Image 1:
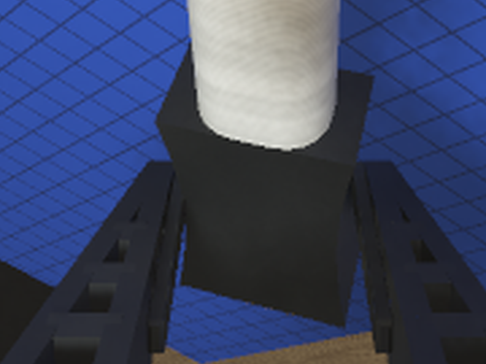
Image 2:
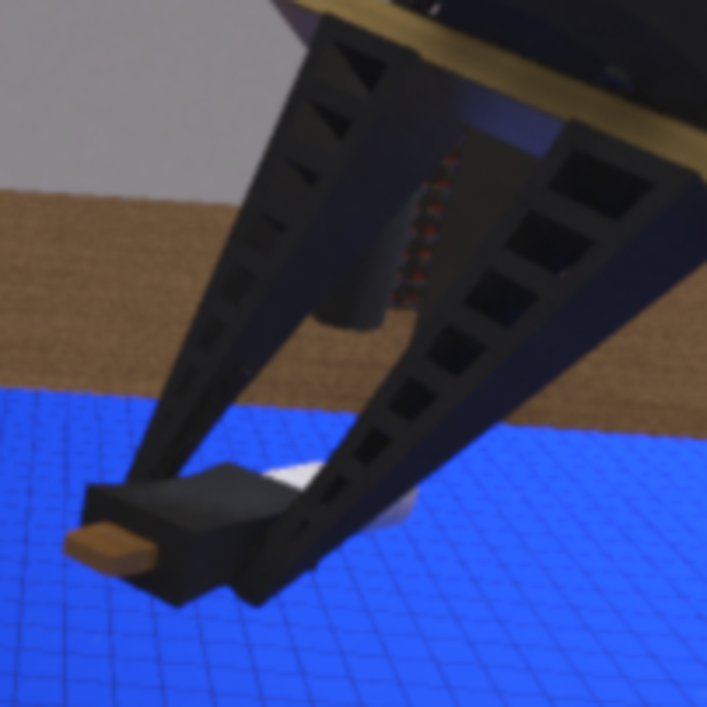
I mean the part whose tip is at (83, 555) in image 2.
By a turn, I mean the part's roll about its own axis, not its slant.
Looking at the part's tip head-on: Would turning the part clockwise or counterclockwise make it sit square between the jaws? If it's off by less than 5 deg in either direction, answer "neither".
Clockwise

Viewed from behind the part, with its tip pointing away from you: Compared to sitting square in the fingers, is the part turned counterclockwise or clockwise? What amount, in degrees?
Clockwise, 15.2 deg

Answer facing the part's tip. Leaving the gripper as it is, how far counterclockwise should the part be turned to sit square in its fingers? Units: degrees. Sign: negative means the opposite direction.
-15.2
